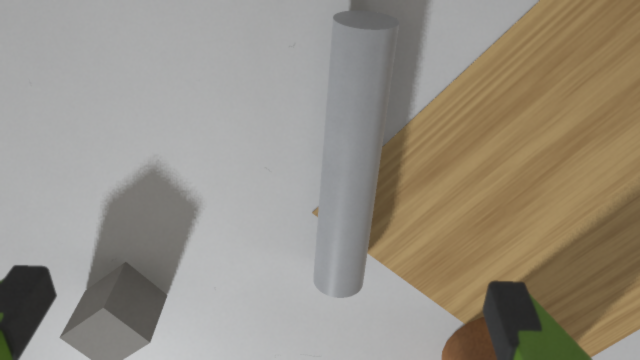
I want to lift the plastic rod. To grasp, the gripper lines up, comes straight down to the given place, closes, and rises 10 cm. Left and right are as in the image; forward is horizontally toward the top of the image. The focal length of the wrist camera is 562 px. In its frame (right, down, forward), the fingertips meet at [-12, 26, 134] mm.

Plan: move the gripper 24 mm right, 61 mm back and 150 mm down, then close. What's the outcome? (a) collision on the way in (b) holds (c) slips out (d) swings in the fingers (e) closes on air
c
